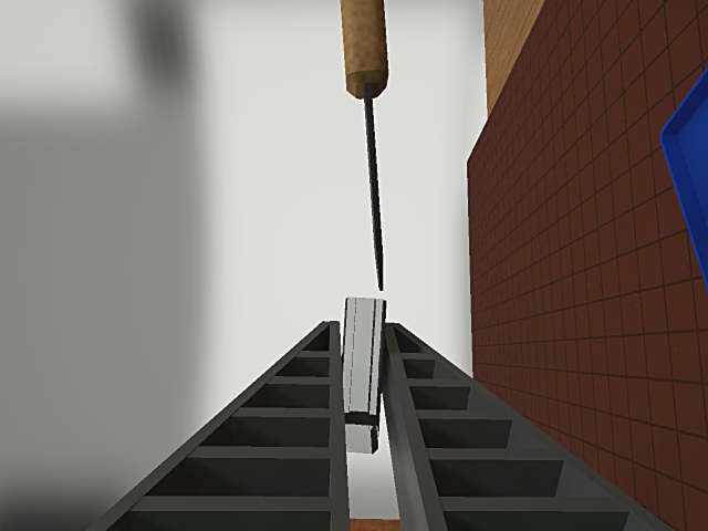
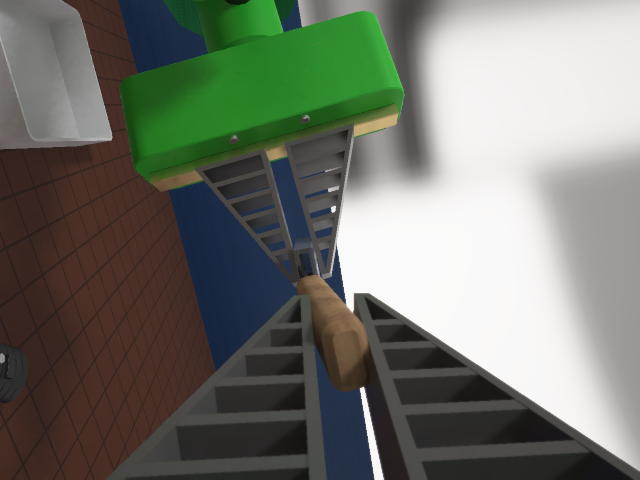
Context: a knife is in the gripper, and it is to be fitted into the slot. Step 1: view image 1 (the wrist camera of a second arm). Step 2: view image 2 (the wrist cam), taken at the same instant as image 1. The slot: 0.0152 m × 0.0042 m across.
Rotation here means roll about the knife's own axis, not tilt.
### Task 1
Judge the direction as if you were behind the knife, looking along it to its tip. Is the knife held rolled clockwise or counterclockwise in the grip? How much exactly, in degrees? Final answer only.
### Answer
counterclockwise, 11°
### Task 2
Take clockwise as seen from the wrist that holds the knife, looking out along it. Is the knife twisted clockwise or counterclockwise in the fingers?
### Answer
counterclockwise
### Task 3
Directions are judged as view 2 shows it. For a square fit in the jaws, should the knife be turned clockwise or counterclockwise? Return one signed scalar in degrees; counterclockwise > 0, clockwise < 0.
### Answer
-11
